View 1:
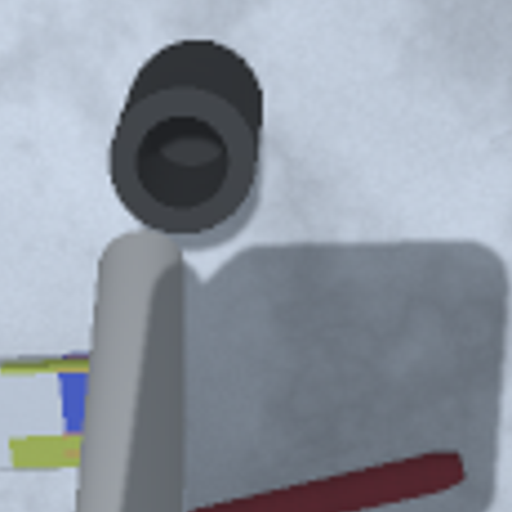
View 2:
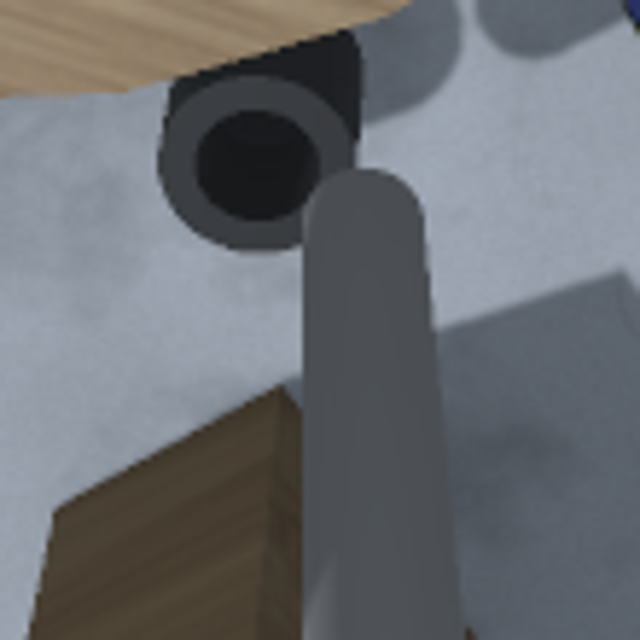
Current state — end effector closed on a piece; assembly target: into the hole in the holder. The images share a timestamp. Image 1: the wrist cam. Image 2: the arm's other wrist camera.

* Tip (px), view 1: (141, 270)
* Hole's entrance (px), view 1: (181, 163)
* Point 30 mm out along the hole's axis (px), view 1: (155, 271)
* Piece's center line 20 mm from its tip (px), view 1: (136, 367)
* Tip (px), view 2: (363, 224)
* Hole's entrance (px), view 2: (257, 166)
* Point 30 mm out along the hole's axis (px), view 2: (232, 353)
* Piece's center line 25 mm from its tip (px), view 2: (369, 356)
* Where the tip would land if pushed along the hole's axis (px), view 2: (366, 165)
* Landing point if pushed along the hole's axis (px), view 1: (151, 235)

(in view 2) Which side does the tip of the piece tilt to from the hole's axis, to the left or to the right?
Left

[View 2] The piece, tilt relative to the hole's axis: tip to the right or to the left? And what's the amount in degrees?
Left, 2°

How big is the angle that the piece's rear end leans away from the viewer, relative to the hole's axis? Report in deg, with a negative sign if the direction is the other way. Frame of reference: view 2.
-6

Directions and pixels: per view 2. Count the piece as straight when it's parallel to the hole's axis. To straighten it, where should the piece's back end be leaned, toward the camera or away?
It should be leaned away from the camera.

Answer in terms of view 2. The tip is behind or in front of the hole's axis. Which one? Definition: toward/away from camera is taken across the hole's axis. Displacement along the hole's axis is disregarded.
In front

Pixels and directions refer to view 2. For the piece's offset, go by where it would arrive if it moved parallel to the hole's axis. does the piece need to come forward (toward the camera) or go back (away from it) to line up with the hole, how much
back, 1.1 mm
